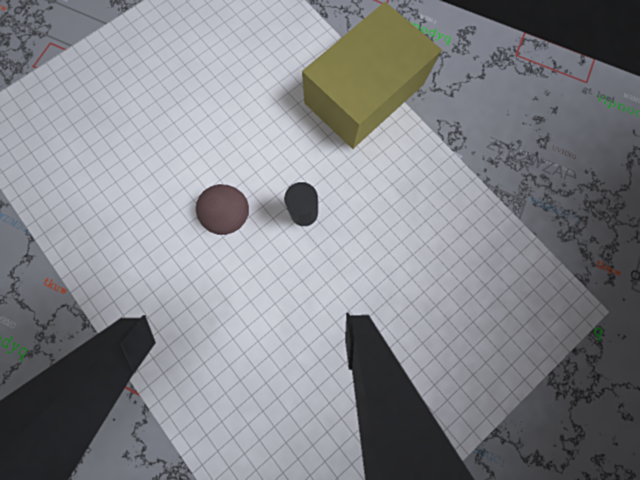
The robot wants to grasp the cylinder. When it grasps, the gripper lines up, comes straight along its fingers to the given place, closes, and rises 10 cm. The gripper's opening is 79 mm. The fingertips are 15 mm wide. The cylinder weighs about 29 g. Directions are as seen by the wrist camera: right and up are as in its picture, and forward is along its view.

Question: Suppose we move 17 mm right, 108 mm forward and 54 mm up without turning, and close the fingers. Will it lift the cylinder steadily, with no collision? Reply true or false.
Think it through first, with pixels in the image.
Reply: Open fingertips: [257, 218] and [353, 217]
Their height above the table: 53 mm
Way in: clear.
Between the pads: nothing. They close 6 mm short of it.
Answer: false

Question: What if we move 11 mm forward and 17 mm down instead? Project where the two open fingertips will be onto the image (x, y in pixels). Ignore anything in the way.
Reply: [167, 357] and [342, 355]

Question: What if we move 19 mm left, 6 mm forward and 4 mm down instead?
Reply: [116, 333] and [300, 330]
